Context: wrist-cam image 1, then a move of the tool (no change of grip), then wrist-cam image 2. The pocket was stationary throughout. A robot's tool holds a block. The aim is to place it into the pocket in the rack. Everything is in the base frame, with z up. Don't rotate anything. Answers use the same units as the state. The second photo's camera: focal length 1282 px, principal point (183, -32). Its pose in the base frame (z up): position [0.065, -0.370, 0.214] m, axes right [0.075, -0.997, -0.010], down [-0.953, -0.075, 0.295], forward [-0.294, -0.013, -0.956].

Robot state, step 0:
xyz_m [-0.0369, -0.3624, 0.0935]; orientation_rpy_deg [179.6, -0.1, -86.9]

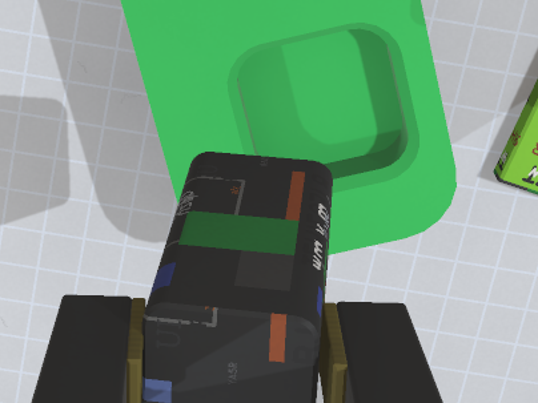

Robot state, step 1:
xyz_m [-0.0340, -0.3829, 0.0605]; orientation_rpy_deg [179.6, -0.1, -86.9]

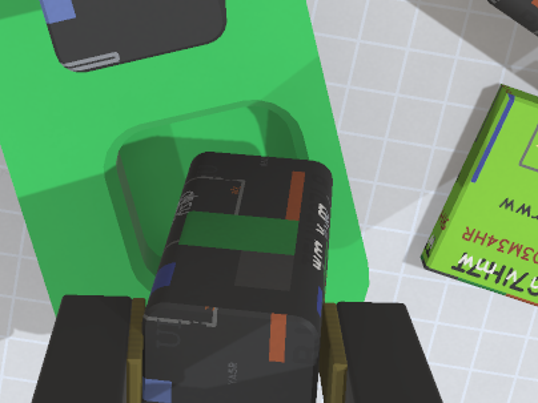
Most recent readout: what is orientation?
[179.6, -0.1, -86.9]
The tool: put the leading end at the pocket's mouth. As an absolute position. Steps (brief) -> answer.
Now at [-0.0340, -0.3829, 0.0605]
Move by [0.0003, 0.0070, -0.0036]
x: -0.0340 + 0.0003 = -0.0337
y: -0.3829 + 0.0070 = -0.3759
z: 0.0605 - 0.0036 = 0.0569
So: [-0.0337, -0.3759, 0.0569]
